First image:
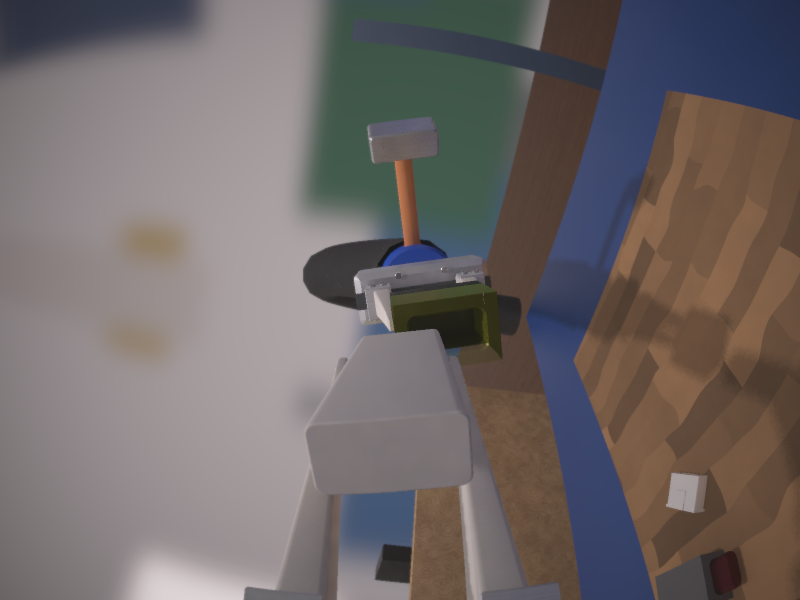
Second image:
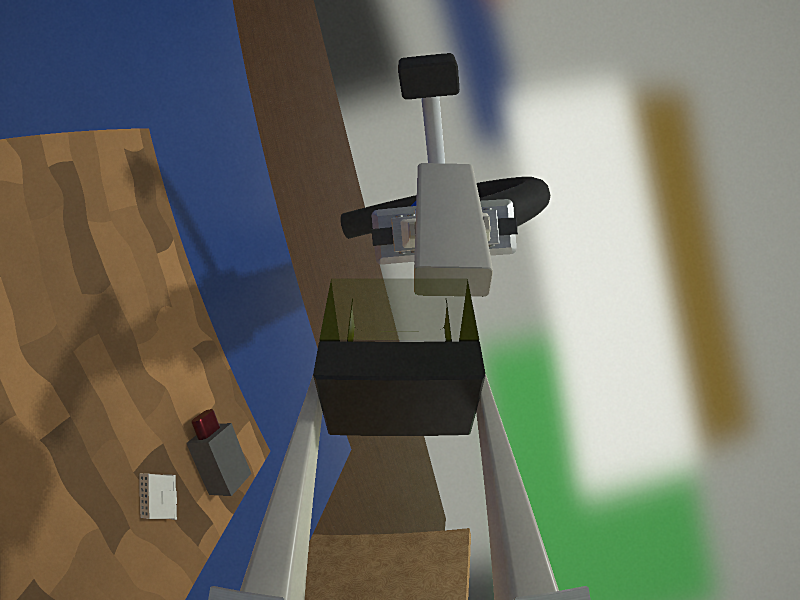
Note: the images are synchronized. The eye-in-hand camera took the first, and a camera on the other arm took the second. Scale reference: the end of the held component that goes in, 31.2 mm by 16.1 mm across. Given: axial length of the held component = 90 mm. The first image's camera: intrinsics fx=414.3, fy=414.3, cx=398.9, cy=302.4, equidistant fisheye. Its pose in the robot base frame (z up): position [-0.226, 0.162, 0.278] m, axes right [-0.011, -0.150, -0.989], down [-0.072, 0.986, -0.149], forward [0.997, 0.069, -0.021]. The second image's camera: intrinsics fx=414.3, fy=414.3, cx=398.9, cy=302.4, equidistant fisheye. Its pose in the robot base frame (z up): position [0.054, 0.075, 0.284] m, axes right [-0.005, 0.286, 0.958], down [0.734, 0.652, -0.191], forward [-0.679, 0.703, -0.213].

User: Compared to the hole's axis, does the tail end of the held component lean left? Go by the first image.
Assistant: yes

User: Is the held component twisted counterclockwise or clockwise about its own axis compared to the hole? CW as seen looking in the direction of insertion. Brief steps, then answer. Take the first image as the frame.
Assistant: Across its tip, its midline runs from (363, 355) to (439, 348)
Matched to the hole, that would run from (363, 356) to (439, 347)
So it's rolled about 2° clockwise
So: clockwise

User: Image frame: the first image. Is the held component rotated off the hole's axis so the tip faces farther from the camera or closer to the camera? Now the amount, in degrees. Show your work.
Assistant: Tip at (401, 352)
50 mm back along its center line: (396, 391)
If it were straight, that would be at (407, 401)
The difference has a component of 12.7 px closer to the camera
At about 3.3 px/mm, that's 12.7 / 3.3 = 3.8 mm
Its tail end leans asin(3.8 / 50) = 4° that way, so its tip points farther from the camera
So: farther, 4 deg

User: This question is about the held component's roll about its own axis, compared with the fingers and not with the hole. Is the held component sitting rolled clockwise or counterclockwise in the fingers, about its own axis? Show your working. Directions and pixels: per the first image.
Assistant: Across its tip, its midline runs from (363, 355) to (439, 348)
Square in the fingers, that would run from (363, 352) to (439, 351)
So it's rolled about 6° counterclockwise
So: counterclockwise
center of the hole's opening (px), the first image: (448, 334)
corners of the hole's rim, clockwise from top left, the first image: (407, 318), (484, 307), (488, 348), (413, 360)
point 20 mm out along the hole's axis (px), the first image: (456, 346)
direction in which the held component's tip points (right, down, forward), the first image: [0.03, -0.10, 0.99]
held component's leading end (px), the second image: (453, 282)
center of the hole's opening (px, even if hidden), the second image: (399, 311)
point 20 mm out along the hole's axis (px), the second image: (399, 277)
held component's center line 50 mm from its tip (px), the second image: (448, 213)
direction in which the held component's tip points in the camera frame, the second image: [-0.05, 0.71, -0.70]
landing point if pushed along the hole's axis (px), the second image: (457, 311)
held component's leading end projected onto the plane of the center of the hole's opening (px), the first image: (400, 341)
